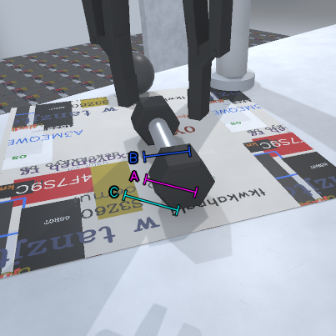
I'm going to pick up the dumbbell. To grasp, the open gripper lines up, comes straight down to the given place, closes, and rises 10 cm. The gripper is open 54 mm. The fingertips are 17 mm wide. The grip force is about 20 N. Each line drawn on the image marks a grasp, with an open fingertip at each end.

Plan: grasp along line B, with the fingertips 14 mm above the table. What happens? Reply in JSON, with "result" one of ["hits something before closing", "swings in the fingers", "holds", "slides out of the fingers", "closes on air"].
{"result": "holds"}
